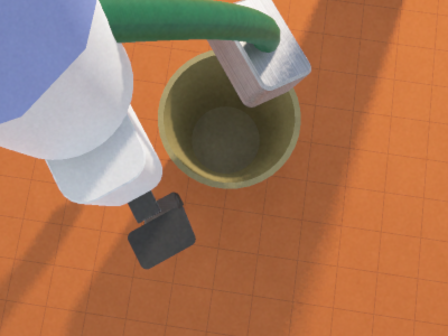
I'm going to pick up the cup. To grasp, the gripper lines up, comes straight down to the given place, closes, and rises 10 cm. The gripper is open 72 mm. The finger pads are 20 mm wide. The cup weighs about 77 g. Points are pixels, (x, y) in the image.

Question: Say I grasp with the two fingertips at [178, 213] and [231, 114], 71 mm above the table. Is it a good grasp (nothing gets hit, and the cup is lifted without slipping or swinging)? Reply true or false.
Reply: true
